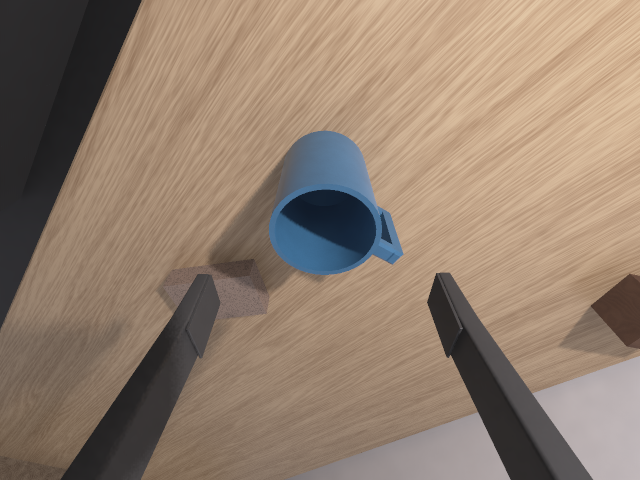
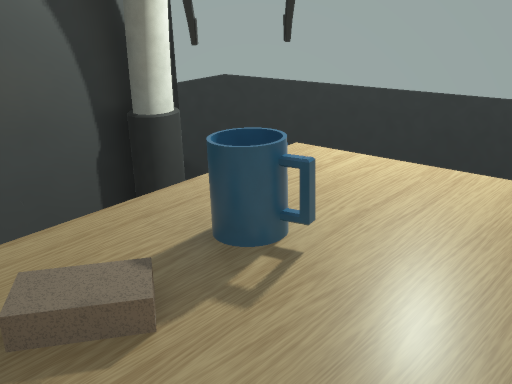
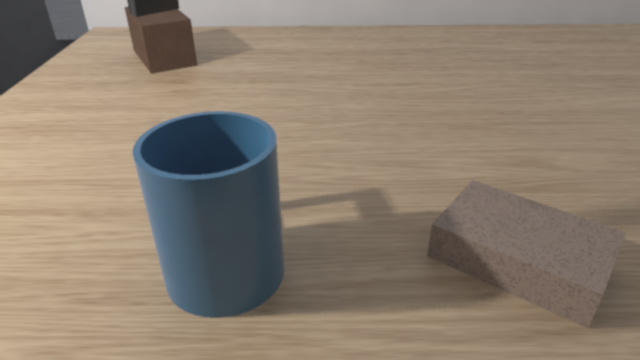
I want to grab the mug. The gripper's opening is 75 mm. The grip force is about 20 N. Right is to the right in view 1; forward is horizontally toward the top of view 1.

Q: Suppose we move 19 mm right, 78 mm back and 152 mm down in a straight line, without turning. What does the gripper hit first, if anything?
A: The mug
